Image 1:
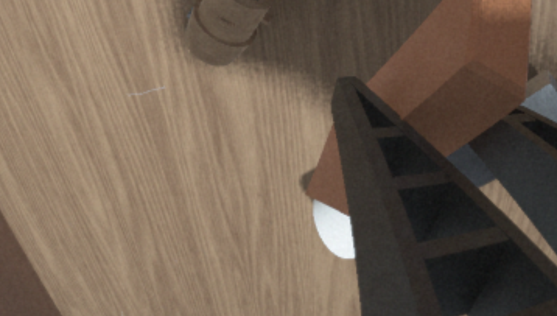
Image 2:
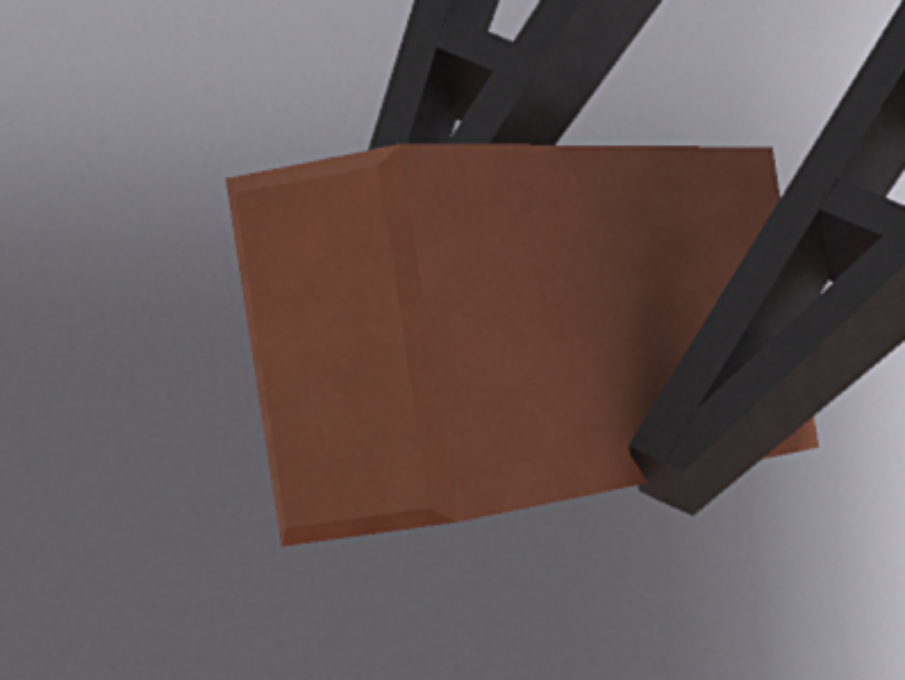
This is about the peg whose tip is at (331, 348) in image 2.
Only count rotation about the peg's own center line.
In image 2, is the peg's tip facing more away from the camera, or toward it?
Toward
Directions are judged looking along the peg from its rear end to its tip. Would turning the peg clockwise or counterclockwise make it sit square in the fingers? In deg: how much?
Counterclockwise, 31 deg
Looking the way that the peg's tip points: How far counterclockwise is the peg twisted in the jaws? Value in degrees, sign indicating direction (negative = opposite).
-31
